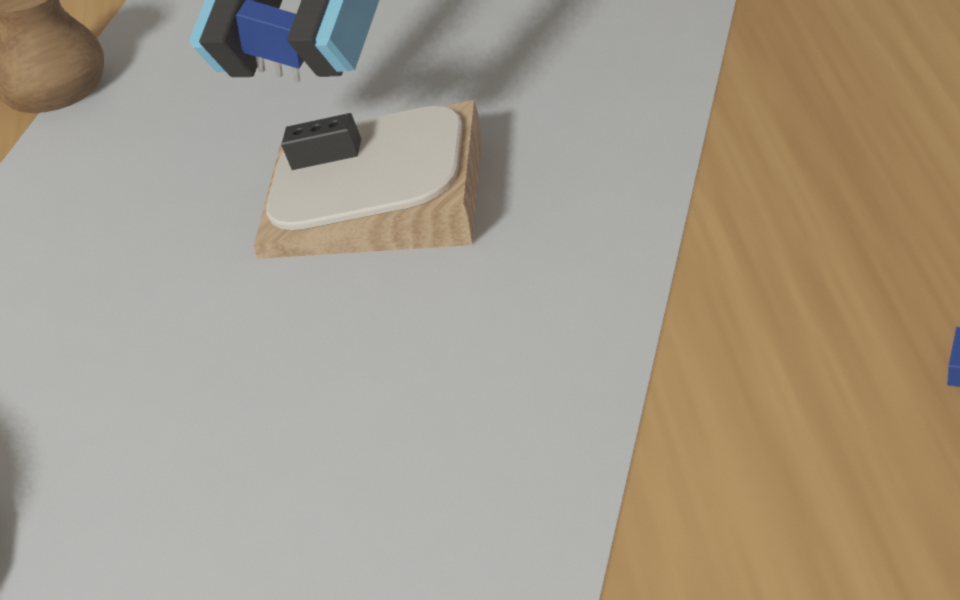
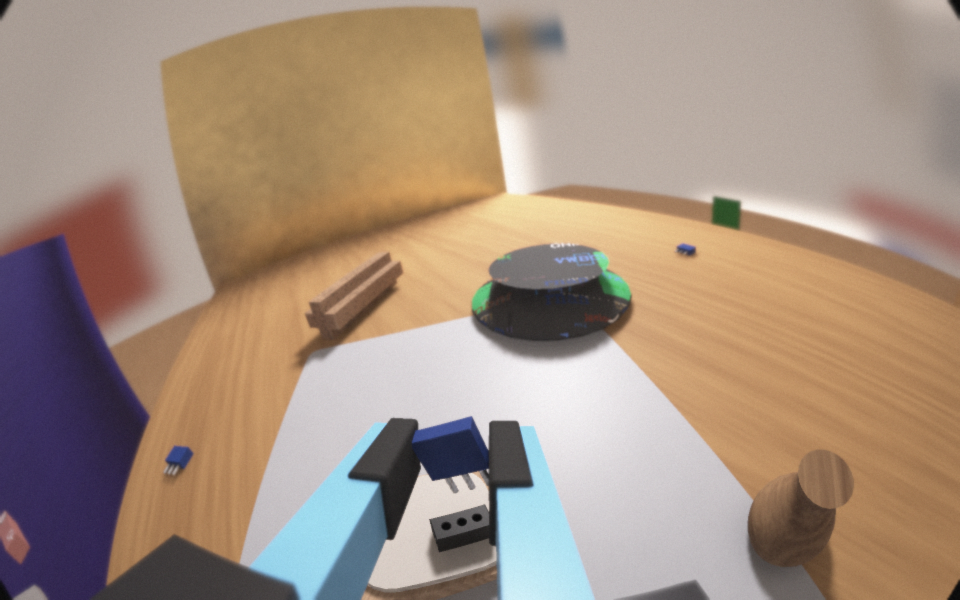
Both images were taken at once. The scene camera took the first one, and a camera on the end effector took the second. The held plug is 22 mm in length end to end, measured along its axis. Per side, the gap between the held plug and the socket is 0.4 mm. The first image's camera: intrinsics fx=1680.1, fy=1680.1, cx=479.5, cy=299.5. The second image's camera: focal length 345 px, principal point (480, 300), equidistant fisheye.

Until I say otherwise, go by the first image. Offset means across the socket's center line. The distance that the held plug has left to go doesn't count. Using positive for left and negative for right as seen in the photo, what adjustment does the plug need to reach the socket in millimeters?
-3.7 mm
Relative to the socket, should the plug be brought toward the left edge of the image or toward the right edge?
It should be brought toward the right edge.
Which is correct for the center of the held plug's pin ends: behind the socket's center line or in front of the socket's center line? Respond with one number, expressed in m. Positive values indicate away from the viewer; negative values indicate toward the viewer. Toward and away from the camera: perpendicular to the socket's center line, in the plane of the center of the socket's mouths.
0.0015
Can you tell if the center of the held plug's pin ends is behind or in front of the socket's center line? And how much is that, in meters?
behind, 0.0015 m
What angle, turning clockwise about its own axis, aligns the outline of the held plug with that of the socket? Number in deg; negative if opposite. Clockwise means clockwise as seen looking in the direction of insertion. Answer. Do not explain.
-21
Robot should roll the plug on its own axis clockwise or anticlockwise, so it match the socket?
anticlockwise
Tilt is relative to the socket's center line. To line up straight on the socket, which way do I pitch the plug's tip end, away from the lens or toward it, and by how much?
Toward the lens, 20°
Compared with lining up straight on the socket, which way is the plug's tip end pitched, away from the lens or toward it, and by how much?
Away from the lens, 20°
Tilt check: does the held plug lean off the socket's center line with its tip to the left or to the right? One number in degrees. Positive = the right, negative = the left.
-10
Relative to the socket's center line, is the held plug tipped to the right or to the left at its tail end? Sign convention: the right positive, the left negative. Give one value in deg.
10
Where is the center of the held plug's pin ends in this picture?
(279, 74)
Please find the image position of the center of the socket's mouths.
(315, 127)
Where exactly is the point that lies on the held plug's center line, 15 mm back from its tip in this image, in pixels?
(273, 33)
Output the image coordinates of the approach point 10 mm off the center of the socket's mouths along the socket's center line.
(303, 96)
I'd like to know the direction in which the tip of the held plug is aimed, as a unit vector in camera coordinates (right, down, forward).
[0.01, 0.59, 0.81]
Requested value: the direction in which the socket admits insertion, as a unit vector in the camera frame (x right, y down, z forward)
[0.27, 0.76, 0.59]
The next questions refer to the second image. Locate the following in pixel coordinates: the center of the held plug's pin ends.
(472, 487)
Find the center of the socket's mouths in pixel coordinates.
(461, 521)
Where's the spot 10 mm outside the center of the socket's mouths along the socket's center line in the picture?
(460, 505)
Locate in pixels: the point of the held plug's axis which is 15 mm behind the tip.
(451, 449)
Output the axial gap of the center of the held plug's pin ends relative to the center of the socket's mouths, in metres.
0.0179 m
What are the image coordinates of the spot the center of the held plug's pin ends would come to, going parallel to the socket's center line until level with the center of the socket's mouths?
(473, 518)
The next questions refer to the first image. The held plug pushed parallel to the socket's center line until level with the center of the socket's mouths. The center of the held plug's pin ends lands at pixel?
(302, 130)
